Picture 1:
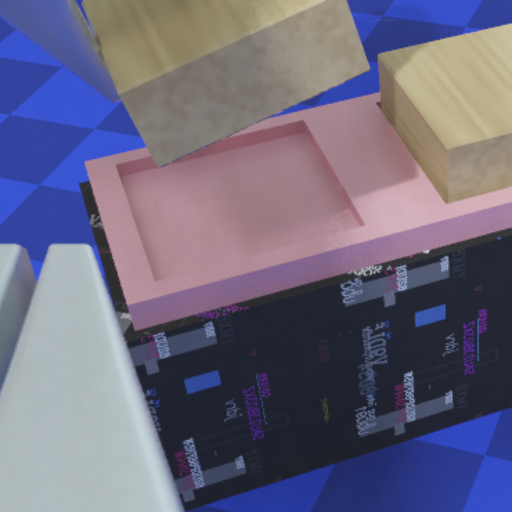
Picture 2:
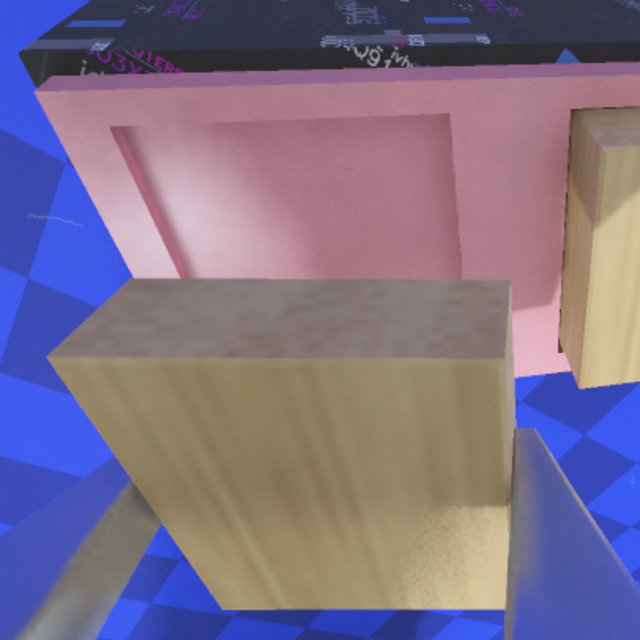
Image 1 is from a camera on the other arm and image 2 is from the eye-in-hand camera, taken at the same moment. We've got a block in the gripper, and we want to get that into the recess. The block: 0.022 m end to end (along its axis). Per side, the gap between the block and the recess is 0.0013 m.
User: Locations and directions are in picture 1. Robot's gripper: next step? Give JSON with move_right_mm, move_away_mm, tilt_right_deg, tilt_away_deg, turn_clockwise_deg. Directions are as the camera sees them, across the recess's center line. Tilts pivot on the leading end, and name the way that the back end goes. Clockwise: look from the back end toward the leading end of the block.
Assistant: {"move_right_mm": -6.0, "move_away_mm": 6.7, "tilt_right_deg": 13, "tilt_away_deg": -1, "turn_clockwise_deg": 1}

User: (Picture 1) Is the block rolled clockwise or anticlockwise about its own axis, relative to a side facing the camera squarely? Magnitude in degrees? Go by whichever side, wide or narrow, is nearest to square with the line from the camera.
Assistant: anticlockwise, 3°
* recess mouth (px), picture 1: [235, 193]
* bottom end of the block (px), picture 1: [237, 72]
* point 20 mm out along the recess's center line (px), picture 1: [224, 132]
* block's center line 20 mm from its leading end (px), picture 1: [206, 2]
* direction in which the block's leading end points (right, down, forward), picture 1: [0.26, 0.69, 0.68]
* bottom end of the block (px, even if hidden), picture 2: [363, 421]
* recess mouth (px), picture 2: [327, 270]
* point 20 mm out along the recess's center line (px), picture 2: [326, 322]
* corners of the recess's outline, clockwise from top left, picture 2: [108, 126], [450, 113], [470, 363], [233, 390]
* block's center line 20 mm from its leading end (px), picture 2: [335, 504]
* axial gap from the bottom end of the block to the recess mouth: 40.9 mm
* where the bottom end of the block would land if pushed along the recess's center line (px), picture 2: [358, 299]
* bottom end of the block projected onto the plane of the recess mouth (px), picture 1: [259, 204]
